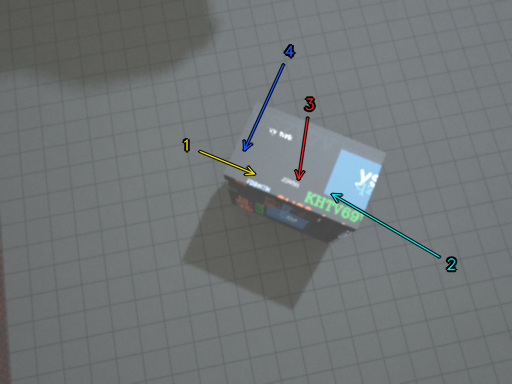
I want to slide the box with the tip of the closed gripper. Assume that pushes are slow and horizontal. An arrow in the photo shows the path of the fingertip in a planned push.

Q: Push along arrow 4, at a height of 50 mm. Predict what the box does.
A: It slides, and turns counterclockwise by about 25° (seen from above).
